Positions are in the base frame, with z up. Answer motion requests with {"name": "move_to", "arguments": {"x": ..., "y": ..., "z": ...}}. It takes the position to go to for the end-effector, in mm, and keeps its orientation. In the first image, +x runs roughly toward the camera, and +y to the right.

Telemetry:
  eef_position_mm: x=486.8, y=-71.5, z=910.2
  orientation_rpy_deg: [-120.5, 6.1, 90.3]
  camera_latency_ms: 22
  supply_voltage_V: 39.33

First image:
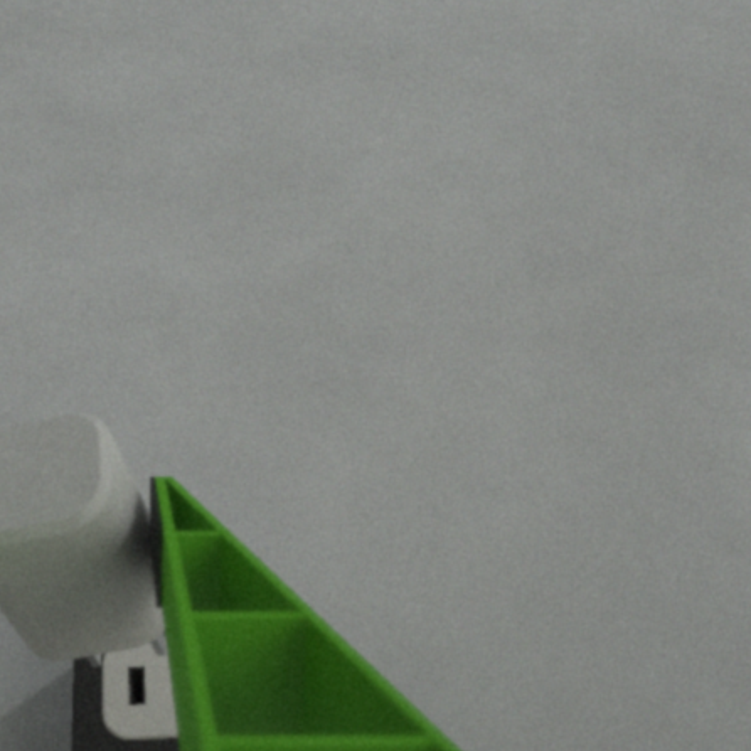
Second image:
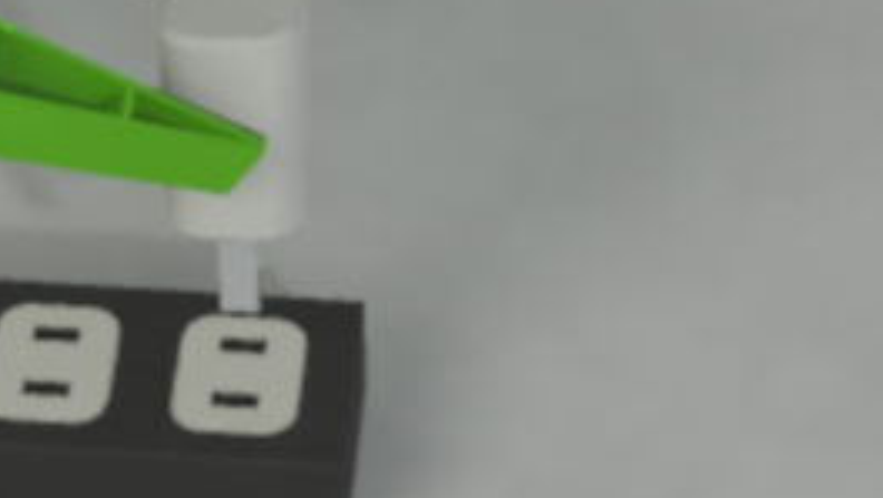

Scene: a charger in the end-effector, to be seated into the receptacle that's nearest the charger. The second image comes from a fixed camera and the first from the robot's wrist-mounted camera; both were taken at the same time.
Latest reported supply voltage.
39.33 V
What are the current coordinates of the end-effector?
x=486.8, y=-71.5, z=910.2
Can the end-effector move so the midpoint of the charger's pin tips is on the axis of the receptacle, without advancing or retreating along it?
{"name": "move_to", "arguments": {"x": 487.5, "y": -64.9, "z": 910.2}}
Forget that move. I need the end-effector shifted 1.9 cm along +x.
{"name": "move_to", "arguments": {"x": 505.8, "y": -71.5, "z": 910.2}}
